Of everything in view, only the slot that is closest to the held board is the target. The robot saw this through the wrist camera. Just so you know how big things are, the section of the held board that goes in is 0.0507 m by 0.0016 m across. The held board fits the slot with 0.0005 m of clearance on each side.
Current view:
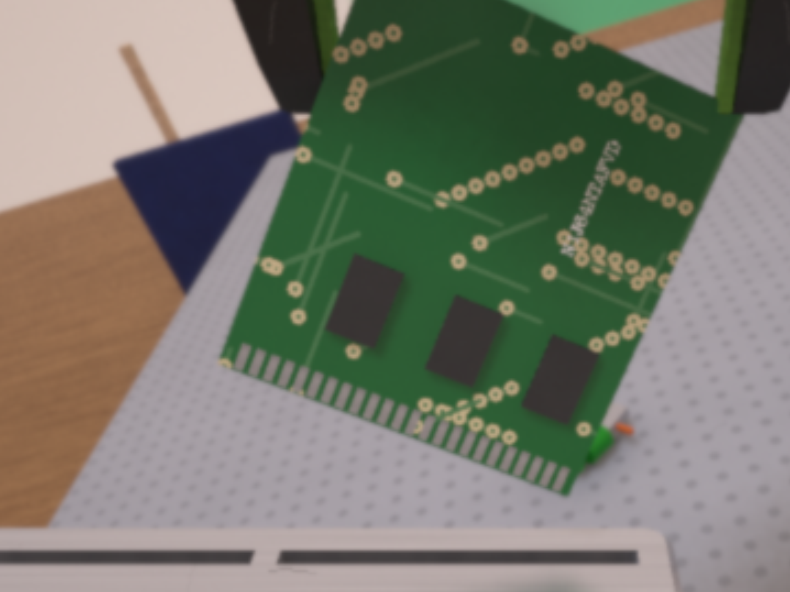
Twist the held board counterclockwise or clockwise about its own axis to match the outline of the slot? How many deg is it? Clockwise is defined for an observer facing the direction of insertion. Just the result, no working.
0°
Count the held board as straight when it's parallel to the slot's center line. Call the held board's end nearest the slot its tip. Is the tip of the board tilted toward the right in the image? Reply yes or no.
no
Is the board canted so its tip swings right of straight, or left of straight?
Left
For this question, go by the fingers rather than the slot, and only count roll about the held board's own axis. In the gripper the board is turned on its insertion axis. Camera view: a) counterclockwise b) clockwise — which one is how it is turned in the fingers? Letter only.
a
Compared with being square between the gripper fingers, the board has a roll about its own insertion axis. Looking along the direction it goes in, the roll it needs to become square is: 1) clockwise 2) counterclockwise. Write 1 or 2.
1
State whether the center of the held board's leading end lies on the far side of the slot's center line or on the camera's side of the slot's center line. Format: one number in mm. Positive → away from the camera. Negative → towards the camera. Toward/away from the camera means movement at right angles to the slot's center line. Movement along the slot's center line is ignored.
5.7
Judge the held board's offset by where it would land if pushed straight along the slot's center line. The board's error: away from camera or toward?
Away from the camera.
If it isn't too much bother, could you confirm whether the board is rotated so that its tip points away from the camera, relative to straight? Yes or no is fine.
No
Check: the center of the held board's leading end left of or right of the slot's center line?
left
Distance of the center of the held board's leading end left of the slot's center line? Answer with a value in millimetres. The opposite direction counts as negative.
6.9
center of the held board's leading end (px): (398, 431)
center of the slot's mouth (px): (458, 557)
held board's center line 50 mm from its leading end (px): (543, 83)
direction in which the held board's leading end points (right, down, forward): [-0.40, 0.90, 0.17]
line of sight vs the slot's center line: 44°
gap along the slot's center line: 19.3 mm
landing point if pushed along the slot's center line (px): (408, 534)
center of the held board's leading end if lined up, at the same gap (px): (452, 452)
